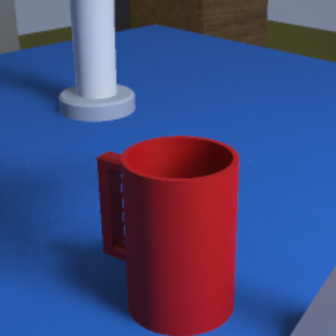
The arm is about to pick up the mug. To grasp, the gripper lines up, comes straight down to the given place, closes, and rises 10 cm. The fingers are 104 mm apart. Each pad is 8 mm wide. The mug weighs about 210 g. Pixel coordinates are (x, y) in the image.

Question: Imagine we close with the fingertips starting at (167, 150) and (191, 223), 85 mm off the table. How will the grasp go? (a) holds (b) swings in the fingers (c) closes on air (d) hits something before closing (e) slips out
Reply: a
